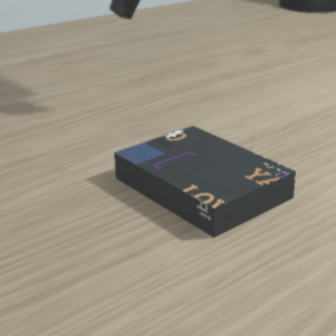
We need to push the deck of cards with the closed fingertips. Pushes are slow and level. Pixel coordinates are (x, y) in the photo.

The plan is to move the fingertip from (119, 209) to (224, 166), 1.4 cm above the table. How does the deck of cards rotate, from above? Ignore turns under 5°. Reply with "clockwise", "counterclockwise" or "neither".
counterclockwise
